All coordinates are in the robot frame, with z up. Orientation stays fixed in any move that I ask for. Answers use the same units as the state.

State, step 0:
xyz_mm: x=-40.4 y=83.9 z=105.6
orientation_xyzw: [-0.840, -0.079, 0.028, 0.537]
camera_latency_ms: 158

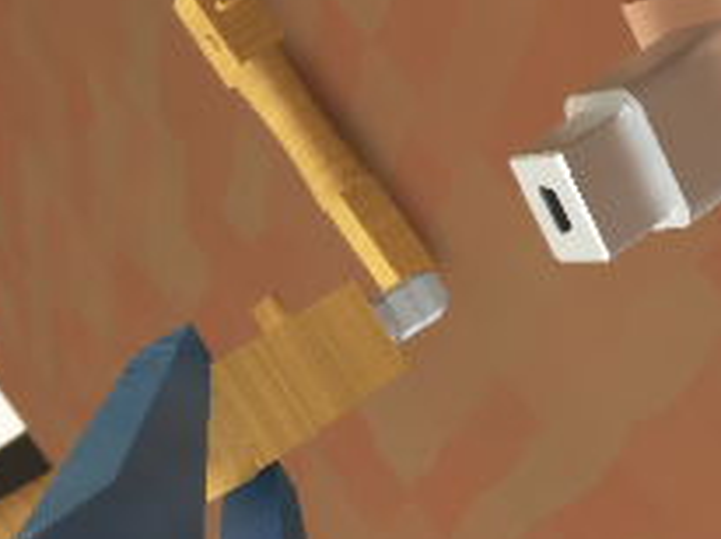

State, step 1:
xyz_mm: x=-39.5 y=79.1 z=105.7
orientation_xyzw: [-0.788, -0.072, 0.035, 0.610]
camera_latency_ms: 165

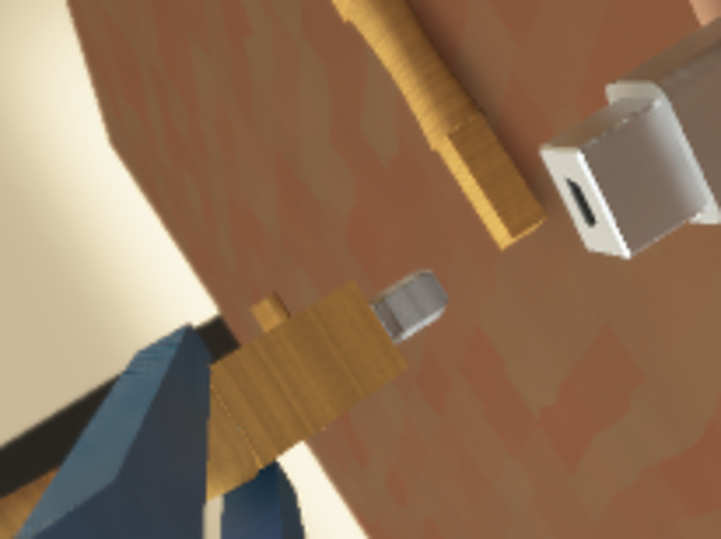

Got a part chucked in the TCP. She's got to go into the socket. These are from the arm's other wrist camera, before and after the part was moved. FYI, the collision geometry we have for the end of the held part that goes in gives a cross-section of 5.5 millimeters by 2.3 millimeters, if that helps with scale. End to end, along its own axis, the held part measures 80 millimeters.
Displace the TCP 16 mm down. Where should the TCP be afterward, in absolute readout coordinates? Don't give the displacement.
x=-39.5 y=79.1 z=89.7

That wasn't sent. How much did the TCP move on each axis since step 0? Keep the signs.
x=0.9 y=-4.8 z=0.1
